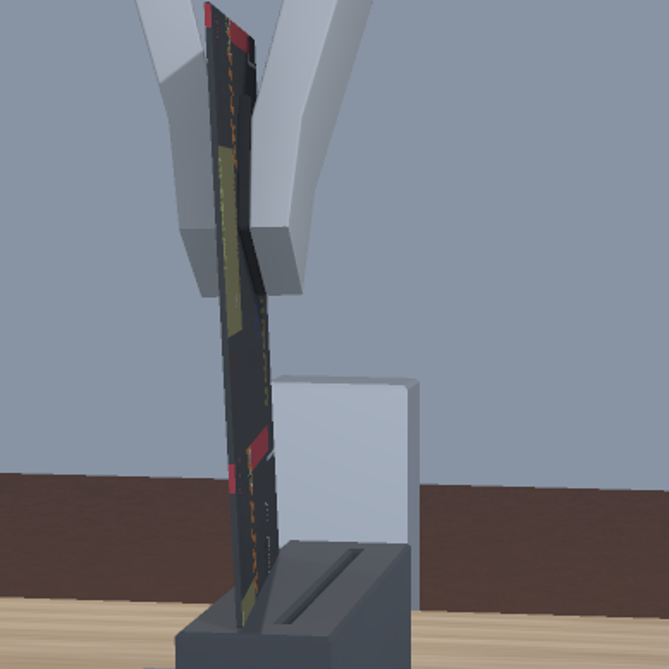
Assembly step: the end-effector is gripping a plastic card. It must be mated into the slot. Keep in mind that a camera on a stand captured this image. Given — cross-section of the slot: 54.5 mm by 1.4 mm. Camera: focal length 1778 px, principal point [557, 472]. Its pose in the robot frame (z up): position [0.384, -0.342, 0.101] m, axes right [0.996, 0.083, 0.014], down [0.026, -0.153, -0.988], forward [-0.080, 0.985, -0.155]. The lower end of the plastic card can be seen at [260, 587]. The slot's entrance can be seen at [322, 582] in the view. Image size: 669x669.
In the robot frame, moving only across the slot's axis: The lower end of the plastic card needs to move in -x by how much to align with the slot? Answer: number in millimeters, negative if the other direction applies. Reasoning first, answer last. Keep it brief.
Move right ≈ 9.8 mm, along [0.97, 0.23, 0.00]
Move away from the camera ≈ 4.3 mm, along [-0.23, 0.97, 0.00]
x: 9.8 × 0.97 + 4.3 × -0.23 = 8.5 mm
Answer: -8.5
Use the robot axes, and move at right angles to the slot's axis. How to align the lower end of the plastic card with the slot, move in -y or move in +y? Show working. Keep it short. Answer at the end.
Move right ≈ 9.8 mm, along [0.97, 0.23, 0.00]
Move away from the camera ≈ 4.3 mm, along [-0.23, 0.97, 0.00]
y: 9.8 × 0.23 + 4.3 × 0.97 = 6.4 mm
Answer: +y
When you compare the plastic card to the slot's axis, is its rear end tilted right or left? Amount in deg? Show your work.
Lower end at [260, 587]
50 mm back along its center line: [243, 265]
If it were straight, that would be at [255, 265]
The difference has a component of 12.1 px left
At about 6.69 px/mm, that's 12.1 / 6.69 = 1.8 mm
Its rear end leans asin(1.8 / 50) = 2° that way, so its lower end points right
Answer: 2 degrees left
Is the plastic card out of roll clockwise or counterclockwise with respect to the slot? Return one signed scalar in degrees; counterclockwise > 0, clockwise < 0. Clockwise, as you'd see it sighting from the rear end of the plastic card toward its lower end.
8
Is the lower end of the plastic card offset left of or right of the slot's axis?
Left
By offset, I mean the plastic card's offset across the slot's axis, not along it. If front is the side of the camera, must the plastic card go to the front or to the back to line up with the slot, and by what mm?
To the back, 4.3 mm.
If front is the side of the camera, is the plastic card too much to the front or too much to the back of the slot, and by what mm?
Too much to the front, 4.3 mm.
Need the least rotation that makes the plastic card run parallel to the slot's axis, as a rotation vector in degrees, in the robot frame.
[0, 2, 0]
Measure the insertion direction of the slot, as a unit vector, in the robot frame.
[0.00, 0.00, -1.00]
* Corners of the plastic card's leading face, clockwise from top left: [273, 555], [278, 555], [244, 626], [237, 626]
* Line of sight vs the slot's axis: 78 degrees
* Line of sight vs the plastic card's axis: 78 degrees
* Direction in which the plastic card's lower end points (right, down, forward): [0.02, 0.99, 0.15]
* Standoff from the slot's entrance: 0.3 mm
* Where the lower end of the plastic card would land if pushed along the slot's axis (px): [260, 589]
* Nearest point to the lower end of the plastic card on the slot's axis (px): [322, 580]
